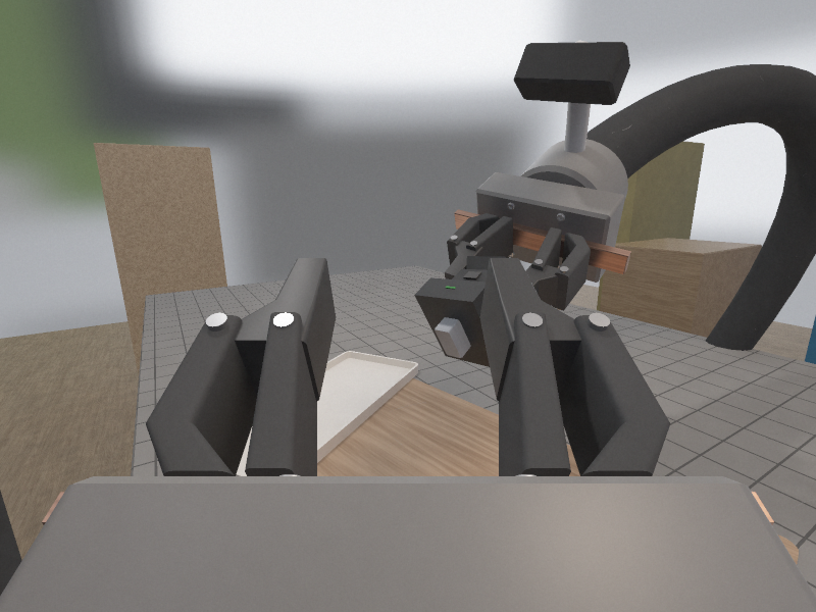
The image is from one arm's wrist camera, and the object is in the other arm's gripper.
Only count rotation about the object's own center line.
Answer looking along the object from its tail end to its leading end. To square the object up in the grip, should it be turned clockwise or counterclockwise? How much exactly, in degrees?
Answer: 17 degrees counterclockwise

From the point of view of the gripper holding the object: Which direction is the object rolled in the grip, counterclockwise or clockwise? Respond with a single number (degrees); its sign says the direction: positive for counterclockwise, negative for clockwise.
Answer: -17

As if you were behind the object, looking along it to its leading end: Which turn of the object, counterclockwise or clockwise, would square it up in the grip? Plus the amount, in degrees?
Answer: 17 degrees counterclockwise

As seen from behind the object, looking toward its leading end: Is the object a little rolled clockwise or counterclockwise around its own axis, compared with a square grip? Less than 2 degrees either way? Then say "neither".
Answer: Clockwise

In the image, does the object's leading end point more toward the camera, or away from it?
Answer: Toward
